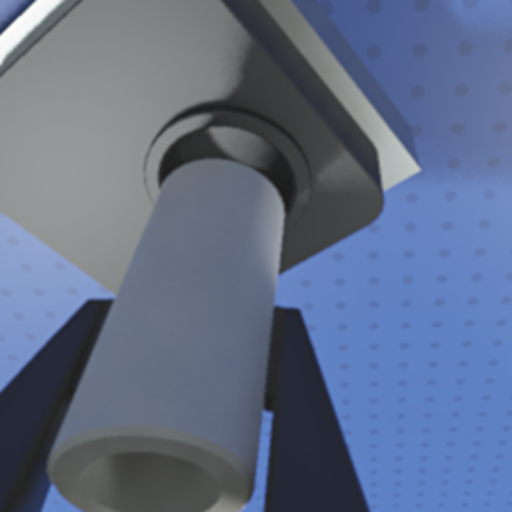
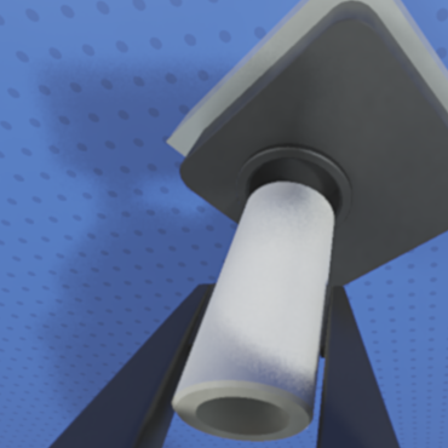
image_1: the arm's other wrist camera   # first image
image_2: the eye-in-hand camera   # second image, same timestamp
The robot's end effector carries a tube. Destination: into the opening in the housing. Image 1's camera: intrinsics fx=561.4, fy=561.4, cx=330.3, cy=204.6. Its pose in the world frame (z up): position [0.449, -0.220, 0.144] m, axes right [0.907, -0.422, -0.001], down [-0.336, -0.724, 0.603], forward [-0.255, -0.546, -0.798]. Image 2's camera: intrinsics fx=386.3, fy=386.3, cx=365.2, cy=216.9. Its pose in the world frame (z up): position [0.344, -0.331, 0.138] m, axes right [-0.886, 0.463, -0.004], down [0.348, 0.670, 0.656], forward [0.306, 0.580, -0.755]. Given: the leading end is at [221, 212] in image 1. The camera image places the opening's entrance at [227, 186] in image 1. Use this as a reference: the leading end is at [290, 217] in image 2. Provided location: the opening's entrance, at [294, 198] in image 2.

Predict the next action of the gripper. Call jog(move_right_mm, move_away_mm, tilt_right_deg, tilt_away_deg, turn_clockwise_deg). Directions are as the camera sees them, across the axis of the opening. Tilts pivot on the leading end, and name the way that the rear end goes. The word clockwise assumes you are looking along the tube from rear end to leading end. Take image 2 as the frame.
jog(0.0, 0.0, 0, 0, 0)
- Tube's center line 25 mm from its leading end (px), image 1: [198, 302]
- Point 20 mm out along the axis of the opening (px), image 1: [212, 247]
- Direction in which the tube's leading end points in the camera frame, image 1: [0.00, -0.60, 0.80]
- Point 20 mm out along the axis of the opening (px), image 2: [284, 244]
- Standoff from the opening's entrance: 9 mm
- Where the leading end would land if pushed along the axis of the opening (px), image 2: [294, 198]
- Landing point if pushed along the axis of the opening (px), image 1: [227, 186]
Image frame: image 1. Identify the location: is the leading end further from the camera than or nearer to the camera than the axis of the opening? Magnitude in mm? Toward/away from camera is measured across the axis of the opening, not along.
0 mm
